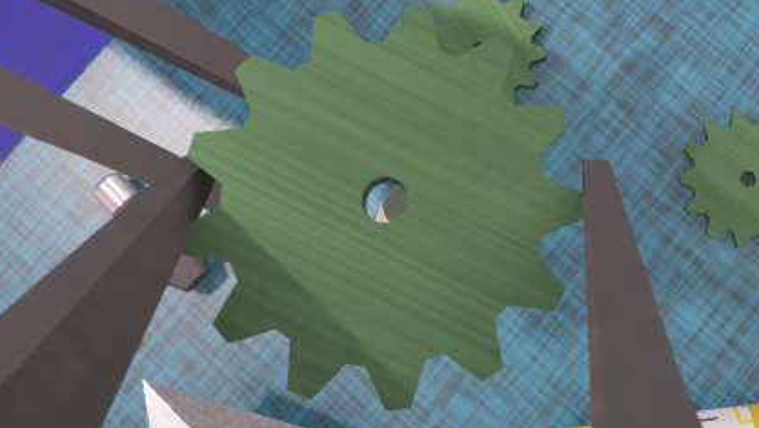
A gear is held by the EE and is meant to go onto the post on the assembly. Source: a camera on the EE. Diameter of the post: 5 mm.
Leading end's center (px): (388, 204)
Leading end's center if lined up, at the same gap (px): (395, 198)
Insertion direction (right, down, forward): [0.00, 0.30, 0.95]

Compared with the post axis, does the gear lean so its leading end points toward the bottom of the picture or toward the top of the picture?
Up
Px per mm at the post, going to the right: 7.7
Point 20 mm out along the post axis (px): (382, 181)

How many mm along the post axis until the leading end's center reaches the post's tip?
Can't tell exactly when looking along the axis: probably 0 to 13 mm. A look from the side would help.

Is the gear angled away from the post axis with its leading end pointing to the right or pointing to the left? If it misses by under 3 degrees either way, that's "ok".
Left
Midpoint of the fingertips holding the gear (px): (398, 168)
